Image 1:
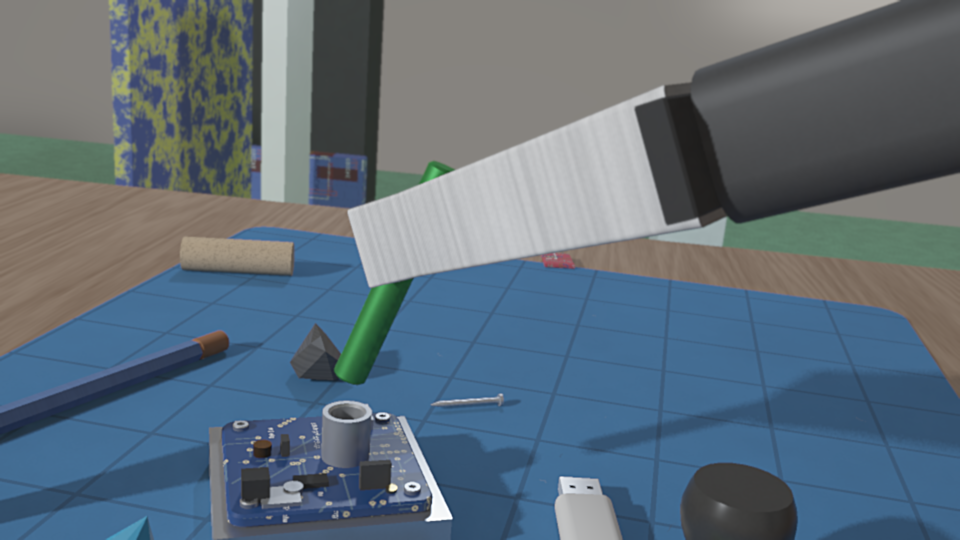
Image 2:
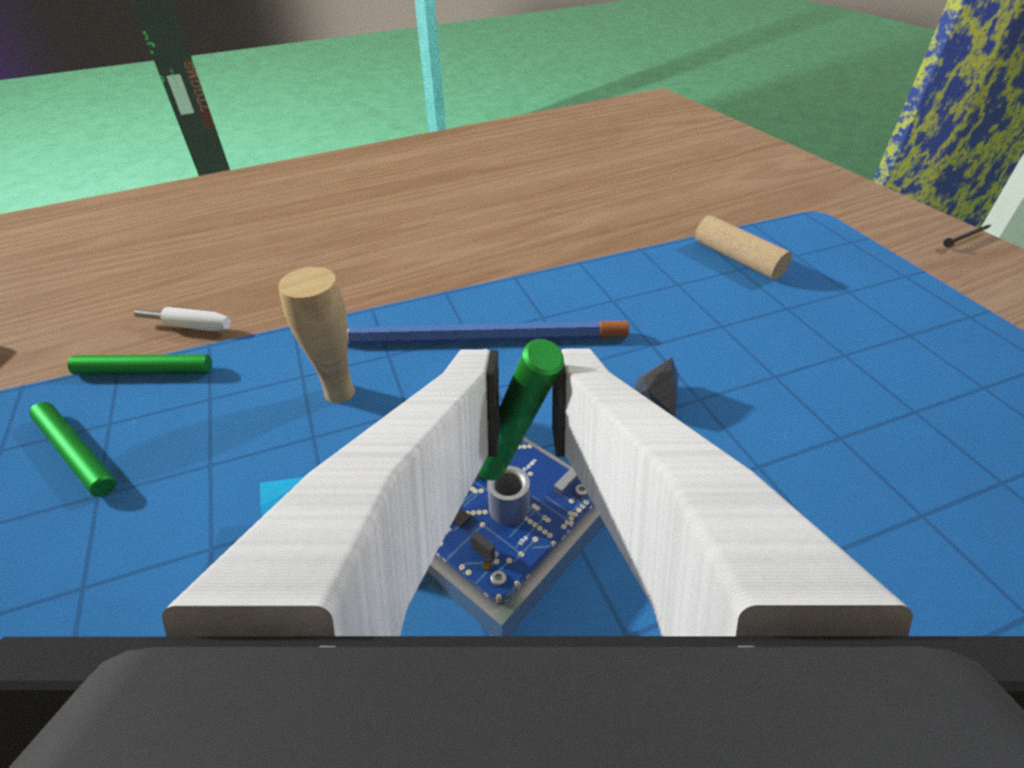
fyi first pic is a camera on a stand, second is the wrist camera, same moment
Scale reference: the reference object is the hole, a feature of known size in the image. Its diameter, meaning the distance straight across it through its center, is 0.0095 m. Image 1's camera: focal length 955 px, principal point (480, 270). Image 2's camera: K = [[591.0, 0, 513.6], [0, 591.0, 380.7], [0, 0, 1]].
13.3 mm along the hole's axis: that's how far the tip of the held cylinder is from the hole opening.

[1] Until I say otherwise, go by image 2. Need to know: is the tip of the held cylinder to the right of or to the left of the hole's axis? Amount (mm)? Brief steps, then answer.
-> Bottom at (490, 467), hole at (508, 482)
Gap along the axis ≈ 13.3 mm
Pushed straight in, it lands at (491, 493)
Its miss has a component of 17.0 px to the left
Scale that way ≈ 3.13 px/mm
Offset = 17.0 / 3.13 = 5.4 mm
Answer: left, 5.4 mm
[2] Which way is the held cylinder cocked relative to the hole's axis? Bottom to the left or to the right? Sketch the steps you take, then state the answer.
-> Bottom at (490, 467)
50 mm back along its center line: (529, 385)
If it were straight, that would be at (482, 337)
The difference has a component of 44.8 px to the right
At about 4.2 px/mm, that's 44.8 / 4.2 = 10.7 mm
Its top leans asin(10.7 / 50) = 12° that way, so its bottom points to the left
Answer: left
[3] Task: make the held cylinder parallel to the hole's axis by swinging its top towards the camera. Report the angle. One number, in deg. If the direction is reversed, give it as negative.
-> -17
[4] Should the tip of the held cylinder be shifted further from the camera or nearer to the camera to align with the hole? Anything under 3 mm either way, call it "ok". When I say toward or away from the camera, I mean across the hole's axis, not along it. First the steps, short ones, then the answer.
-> Image 2: bottom at (490, 467), hole at (508, 482)
Image 1: bottom at (348, 377), hole at (347, 411)
Let g be the gap along the axis, d the offset away from image 2's camera, and s the offset to the right in image 2
s ≈ -5.4 mm
In image 2 it looks 4.7 mm out along the axis: 0.61 g + 0.79 d + 0.02 s = 4.7
In image 1 it looks 9.0 mm out along the axis: 0.9 g + 0.26 d + 0.35 s = 9.0
Solving: g = 13.3 mm, d = -4.2 mm
Answer: further
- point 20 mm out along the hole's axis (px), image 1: (349, 345)
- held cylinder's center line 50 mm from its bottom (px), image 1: (424, 213)
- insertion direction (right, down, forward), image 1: [-0.08, 0.95, 0.29]
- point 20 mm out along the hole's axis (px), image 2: (507, 441)
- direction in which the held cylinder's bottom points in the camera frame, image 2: [-0.22, 0.50, 0.84]
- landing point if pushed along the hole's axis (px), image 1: (347, 422)
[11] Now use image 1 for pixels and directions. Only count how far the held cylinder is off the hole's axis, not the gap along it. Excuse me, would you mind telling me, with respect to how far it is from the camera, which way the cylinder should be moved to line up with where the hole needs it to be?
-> Farther from the camera
